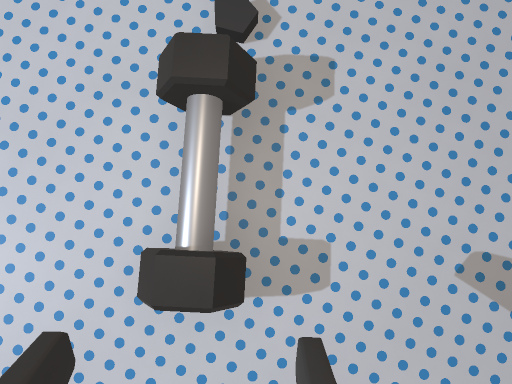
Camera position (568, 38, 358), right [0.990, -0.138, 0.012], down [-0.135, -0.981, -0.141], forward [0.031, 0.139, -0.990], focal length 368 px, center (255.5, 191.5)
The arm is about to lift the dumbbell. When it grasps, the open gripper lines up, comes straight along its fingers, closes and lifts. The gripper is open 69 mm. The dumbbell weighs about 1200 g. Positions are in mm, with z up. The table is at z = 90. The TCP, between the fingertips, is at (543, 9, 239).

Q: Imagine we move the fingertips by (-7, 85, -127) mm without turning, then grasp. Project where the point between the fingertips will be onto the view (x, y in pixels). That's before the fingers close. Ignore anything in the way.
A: (193, 168)

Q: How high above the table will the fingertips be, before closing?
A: 22 mm

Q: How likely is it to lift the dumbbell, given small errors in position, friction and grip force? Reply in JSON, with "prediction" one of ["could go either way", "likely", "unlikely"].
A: {"prediction": "likely"}

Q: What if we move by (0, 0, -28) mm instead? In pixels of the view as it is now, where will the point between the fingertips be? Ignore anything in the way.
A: (197, 328)

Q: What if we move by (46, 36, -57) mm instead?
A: (294, 223)
